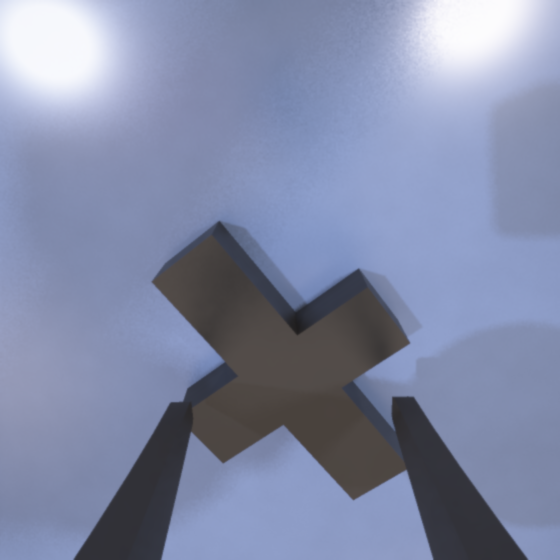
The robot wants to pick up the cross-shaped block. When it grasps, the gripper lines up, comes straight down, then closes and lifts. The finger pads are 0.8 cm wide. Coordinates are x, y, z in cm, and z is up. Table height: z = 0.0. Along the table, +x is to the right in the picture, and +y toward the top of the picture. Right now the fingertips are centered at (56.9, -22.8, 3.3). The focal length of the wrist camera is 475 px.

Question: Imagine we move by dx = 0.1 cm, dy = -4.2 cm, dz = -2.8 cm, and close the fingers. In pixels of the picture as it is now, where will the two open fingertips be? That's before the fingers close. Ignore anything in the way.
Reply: (214, 455) and (370, 452)

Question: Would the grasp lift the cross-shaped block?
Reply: No.

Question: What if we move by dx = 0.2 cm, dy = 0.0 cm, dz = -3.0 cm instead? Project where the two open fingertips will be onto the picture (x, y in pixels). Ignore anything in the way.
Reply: (212, 361) and (380, 357)

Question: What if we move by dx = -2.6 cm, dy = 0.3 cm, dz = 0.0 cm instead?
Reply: (107, 402) and (307, 397)

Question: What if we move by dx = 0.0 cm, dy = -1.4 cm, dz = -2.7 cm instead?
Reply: (207, 398) and (373, 394)

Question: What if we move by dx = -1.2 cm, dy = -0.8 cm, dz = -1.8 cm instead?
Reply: (169, 398) and (345, 394)

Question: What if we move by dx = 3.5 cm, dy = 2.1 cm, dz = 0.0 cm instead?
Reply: (306, 351) and (516, 345)

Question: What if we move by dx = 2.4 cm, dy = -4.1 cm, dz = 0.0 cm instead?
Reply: (269, 510) and (452, 507)

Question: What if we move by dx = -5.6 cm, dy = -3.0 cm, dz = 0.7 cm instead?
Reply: (19, 501) and (211, 497)
